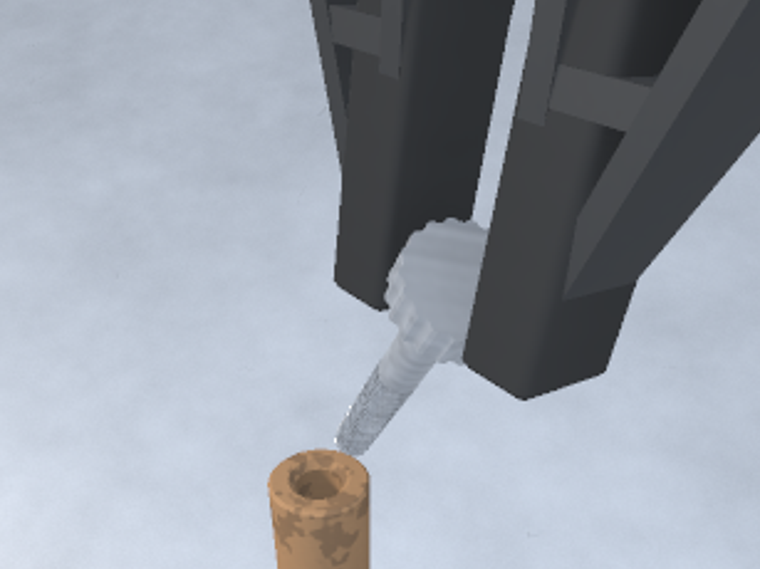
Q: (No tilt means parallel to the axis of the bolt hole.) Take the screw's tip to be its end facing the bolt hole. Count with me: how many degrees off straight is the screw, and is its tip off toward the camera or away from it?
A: 32 degrees, away from the camera.
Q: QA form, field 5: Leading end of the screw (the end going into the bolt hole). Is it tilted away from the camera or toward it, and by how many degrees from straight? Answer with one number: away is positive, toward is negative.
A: 32°
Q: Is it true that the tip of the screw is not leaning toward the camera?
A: Yes
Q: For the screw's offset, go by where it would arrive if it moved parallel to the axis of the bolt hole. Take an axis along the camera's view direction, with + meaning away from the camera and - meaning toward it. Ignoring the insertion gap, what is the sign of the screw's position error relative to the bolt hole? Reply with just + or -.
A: +
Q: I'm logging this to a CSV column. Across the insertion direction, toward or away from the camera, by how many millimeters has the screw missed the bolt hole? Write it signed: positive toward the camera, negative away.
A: -2.8
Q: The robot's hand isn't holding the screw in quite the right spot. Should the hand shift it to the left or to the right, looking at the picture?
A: It should shift it to the left.
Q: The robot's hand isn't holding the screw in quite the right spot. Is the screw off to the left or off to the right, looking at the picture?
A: It's off to the right.
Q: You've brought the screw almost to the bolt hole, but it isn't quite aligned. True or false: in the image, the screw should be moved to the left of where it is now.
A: True
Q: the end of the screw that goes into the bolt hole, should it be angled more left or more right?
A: right
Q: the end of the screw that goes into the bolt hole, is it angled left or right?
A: left
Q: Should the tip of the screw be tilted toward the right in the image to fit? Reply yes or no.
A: yes
